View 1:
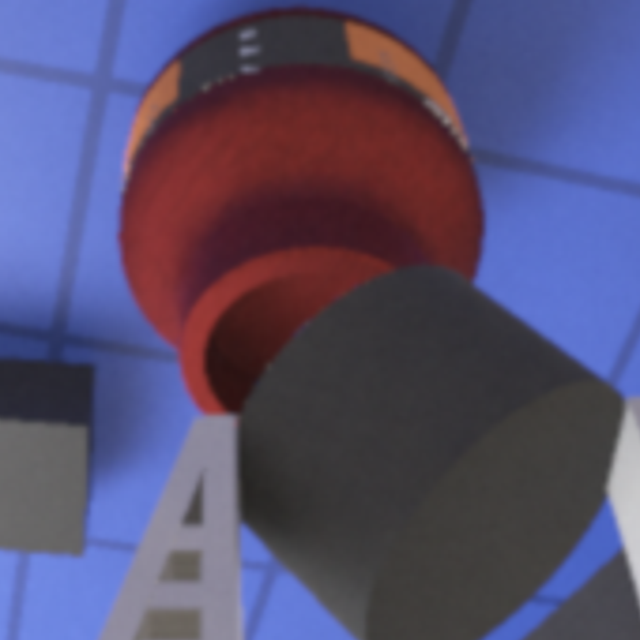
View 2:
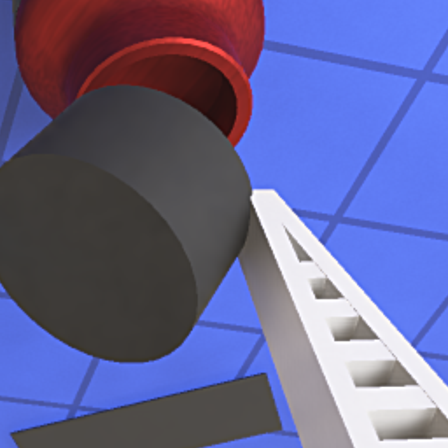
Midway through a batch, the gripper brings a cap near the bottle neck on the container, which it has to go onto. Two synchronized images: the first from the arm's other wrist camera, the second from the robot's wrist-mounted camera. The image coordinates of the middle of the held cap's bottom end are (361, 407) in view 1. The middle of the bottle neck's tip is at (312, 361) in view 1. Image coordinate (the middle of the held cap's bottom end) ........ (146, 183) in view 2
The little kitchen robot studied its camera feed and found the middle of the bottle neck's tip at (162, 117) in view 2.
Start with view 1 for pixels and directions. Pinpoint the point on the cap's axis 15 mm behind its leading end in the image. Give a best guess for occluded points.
(456, 490)
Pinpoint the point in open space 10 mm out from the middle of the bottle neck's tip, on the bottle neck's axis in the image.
(317, 418)
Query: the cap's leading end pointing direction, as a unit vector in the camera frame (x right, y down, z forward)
[-0.59, -0.49, 0.64]
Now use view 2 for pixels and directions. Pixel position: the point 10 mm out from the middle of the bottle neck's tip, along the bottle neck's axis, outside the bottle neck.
(173, 153)
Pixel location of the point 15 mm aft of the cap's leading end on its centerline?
(103, 234)
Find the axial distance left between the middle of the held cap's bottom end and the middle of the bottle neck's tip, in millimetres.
12.8
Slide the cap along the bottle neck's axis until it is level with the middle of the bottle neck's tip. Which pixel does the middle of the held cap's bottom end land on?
(134, 135)
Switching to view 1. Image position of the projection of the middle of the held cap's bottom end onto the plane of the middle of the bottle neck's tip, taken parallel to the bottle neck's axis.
(352, 335)
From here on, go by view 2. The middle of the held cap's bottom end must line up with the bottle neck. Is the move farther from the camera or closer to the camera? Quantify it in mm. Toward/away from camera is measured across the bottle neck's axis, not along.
2.2 mm closer
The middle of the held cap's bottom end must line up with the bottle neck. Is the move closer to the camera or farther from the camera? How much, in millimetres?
2.2 mm closer
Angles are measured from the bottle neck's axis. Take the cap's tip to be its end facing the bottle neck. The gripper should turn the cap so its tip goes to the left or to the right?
So the tip goes to the left.
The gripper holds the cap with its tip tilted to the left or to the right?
The tip is tilted to the right.
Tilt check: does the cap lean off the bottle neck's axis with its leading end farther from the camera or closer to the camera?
farther
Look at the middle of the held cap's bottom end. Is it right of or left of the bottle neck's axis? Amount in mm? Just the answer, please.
5.4 mm left
